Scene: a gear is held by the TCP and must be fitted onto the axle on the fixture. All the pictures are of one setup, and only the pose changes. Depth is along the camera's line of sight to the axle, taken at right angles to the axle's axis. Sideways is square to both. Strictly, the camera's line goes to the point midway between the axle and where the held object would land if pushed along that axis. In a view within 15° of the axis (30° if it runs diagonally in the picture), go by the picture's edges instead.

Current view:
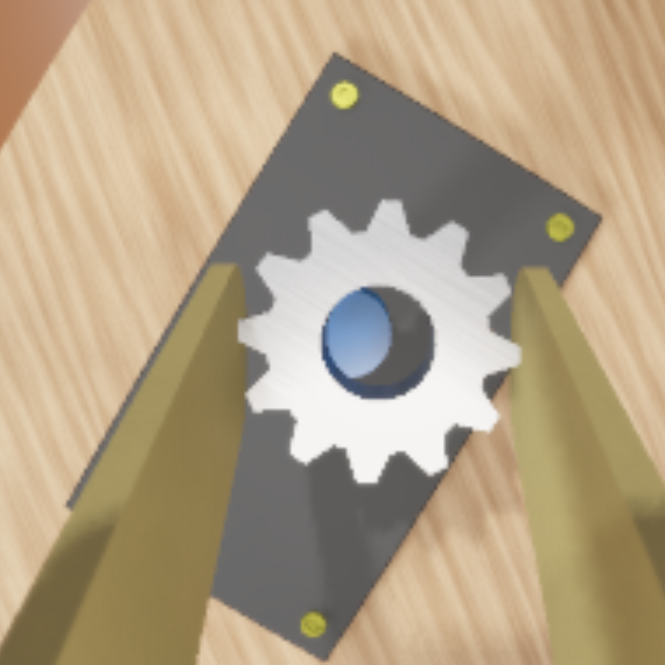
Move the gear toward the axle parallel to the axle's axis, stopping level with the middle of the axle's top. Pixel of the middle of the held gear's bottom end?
(378, 329)

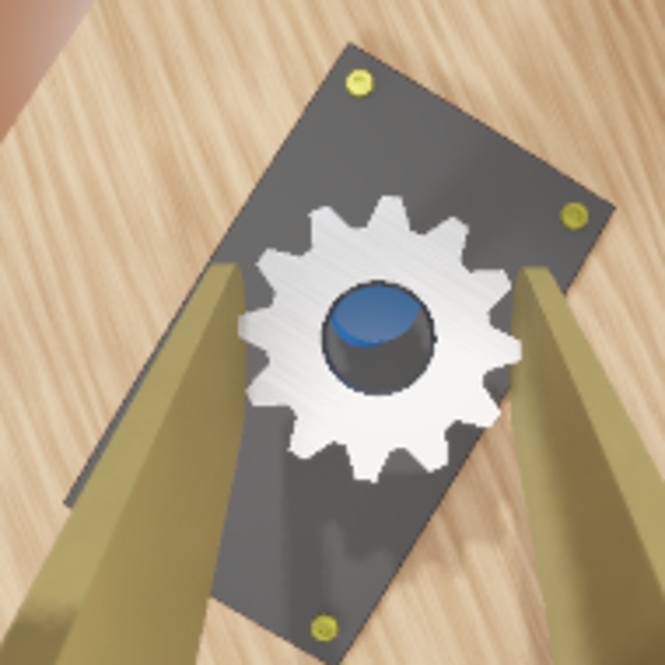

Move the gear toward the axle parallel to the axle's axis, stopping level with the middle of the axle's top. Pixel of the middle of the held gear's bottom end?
(376, 339)

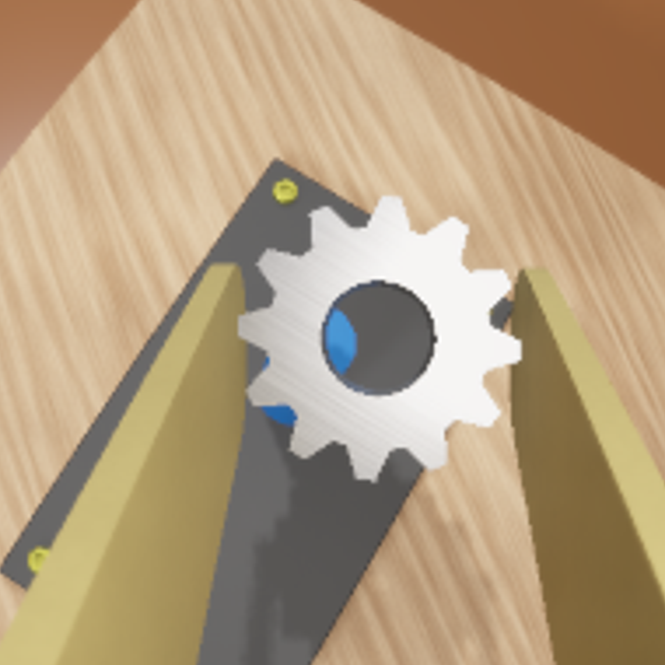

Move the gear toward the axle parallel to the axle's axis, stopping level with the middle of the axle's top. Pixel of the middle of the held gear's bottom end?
(351, 379)

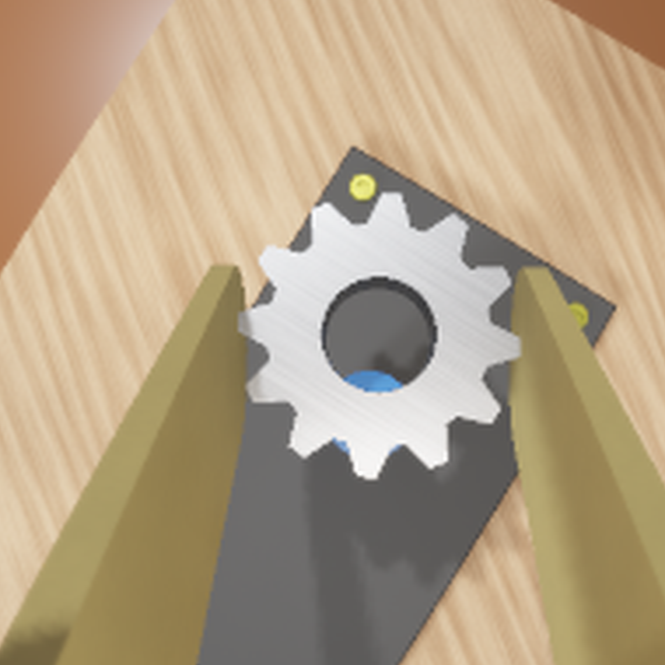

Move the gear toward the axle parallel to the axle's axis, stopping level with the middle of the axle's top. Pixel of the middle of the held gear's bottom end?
(377, 344)

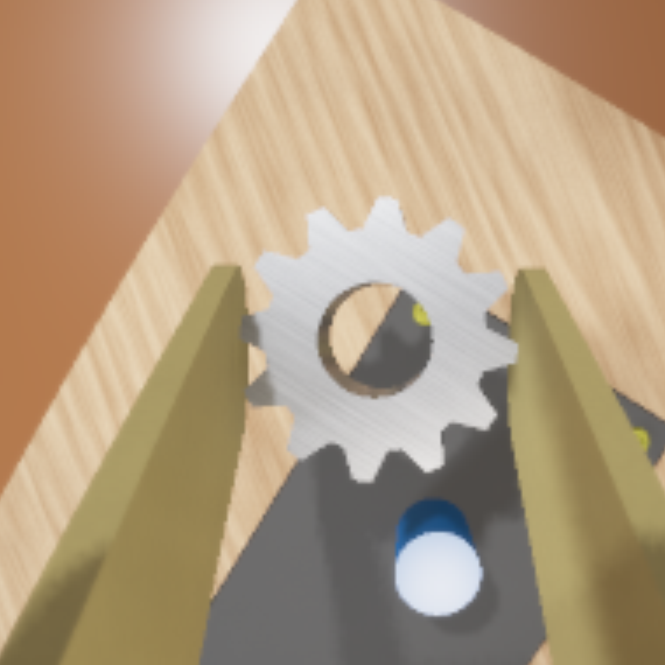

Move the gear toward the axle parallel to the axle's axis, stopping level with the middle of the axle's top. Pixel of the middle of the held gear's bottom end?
(384, 335)

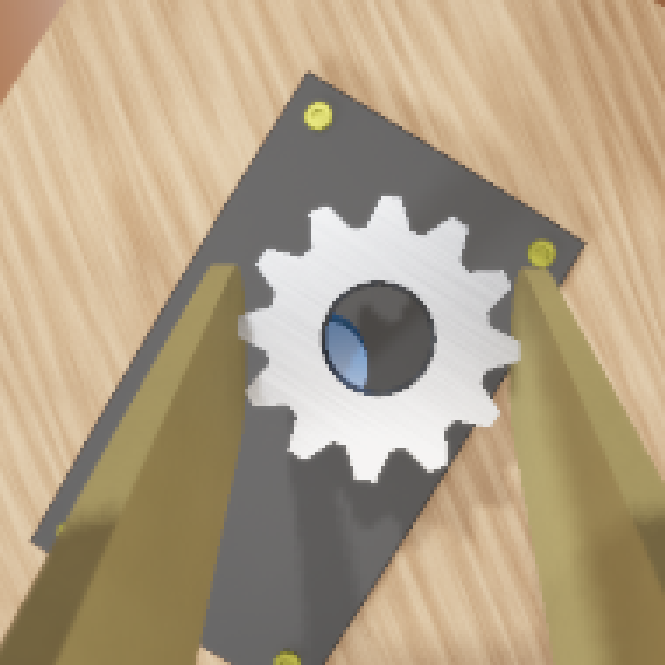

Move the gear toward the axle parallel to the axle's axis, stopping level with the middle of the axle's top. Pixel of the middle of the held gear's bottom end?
(378, 336)

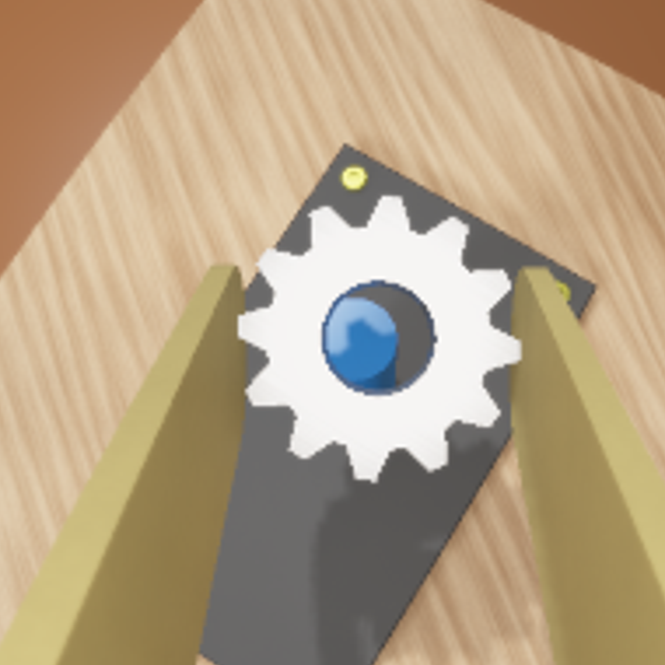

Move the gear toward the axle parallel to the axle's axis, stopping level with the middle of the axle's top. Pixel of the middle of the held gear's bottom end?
(379, 365)
